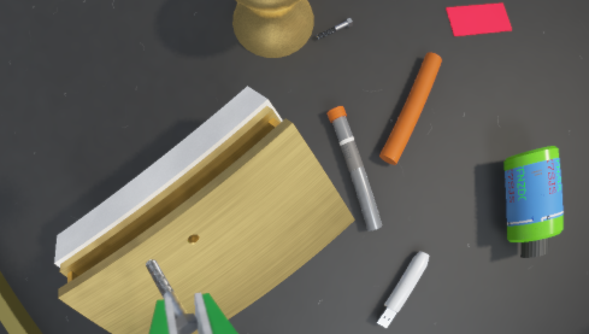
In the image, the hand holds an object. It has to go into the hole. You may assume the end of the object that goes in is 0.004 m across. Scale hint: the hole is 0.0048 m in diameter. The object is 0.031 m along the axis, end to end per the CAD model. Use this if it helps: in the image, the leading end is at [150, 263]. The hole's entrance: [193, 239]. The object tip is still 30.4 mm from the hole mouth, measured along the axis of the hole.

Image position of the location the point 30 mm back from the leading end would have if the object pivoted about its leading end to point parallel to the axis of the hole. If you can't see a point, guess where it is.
[167, 330]
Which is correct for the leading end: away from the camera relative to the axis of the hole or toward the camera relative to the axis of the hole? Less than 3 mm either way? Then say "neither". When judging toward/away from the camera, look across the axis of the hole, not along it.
toward
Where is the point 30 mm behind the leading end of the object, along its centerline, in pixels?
[188, 327]
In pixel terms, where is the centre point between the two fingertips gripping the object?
[183, 309]
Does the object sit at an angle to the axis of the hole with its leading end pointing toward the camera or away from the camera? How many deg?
toward, 5 deg
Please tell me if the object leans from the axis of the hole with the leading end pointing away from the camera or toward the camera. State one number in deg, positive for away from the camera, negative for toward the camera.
-5
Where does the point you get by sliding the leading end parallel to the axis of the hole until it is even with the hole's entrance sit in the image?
[139, 215]
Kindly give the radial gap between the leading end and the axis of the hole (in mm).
27.6 mm
